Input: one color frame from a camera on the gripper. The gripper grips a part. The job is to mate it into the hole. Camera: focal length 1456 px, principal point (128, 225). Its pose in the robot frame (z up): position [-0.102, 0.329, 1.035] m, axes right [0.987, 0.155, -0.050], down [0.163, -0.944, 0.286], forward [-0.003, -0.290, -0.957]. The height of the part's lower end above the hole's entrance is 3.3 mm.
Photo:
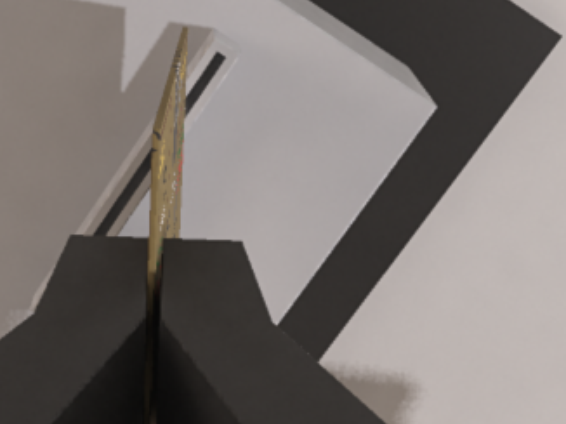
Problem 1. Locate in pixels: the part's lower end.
(179, 186)
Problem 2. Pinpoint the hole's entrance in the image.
(132, 186)
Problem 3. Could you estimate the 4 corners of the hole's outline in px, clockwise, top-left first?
(215, 53), (225, 59), (53, 311), (44, 306)
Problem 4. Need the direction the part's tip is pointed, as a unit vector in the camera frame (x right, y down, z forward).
[0.07, -0.26, 0.96]
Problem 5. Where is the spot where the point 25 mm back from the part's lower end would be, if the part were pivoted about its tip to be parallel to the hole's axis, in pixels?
(176, 228)
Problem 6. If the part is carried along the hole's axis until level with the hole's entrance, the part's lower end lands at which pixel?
(179, 181)
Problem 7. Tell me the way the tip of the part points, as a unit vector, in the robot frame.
[0.03, -0.02, -1.00]
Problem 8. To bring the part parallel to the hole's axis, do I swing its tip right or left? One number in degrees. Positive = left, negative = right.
2
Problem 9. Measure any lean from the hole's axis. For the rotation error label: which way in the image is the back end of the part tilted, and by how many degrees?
Left, 2°
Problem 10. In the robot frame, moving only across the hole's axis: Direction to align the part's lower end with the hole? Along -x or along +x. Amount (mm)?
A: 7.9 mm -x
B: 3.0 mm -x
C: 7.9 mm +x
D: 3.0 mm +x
A
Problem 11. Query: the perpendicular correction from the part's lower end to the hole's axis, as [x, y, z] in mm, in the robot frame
[-7.9, -2.3, 0.0]
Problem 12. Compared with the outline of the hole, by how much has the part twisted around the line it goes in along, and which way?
Anticlockwise, 31°.
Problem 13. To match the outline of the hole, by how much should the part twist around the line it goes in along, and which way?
Clockwise, 31°.
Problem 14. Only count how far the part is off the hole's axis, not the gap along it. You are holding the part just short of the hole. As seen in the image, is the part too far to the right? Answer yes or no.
Yes
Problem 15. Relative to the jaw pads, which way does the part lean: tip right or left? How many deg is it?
3 degrees right
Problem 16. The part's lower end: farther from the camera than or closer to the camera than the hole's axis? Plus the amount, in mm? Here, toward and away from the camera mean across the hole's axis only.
1.9 mm closer
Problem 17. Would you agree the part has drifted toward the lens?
Yes
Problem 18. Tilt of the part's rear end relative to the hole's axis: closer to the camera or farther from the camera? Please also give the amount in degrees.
1 degree closer
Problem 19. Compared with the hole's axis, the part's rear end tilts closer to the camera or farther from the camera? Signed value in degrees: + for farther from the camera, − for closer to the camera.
-1
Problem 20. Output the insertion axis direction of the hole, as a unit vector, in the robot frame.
[0.00, 0.00, -1.00]
